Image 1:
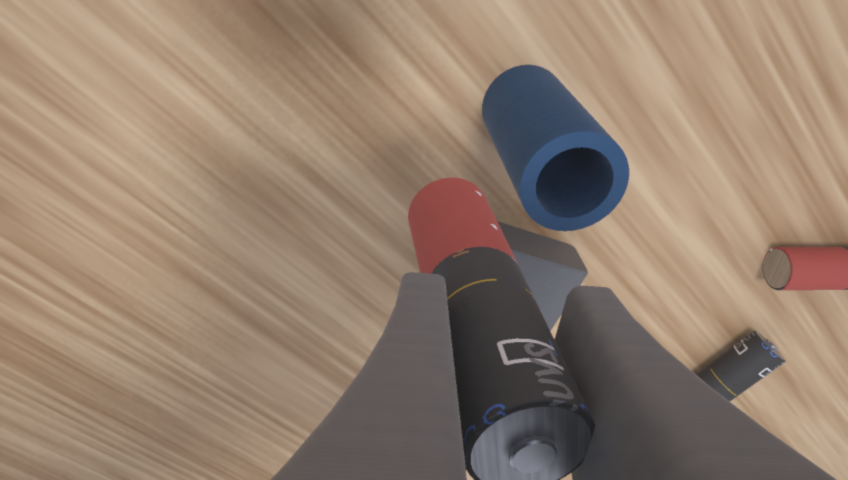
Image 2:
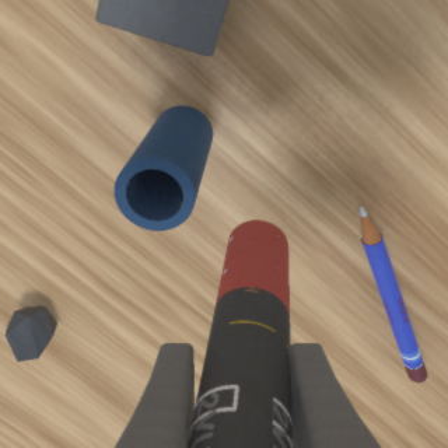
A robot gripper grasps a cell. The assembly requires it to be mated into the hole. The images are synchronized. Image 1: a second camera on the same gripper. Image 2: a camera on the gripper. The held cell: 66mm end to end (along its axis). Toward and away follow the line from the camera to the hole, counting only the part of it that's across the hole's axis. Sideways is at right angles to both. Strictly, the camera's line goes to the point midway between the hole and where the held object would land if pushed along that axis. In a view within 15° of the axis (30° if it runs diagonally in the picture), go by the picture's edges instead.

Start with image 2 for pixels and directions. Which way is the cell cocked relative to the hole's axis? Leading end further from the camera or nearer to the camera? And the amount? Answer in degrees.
1 degree nearer
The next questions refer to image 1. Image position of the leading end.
[448, 213]
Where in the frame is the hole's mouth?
[574, 183]
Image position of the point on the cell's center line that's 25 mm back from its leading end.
[470, 277]
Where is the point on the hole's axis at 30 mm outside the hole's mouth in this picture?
[614, 243]
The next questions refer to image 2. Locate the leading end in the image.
[258, 245]
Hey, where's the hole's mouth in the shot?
[154, 195]
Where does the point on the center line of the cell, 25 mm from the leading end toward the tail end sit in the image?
[252, 307]
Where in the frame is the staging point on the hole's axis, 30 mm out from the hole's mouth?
[130, 246]
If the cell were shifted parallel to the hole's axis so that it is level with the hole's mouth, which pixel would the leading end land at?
[258, 205]
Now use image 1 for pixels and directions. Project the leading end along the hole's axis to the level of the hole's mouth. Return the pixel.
[437, 169]
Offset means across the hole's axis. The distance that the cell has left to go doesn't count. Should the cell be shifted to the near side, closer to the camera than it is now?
No
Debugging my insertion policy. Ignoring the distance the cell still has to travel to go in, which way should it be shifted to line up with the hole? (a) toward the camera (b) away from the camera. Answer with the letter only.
b
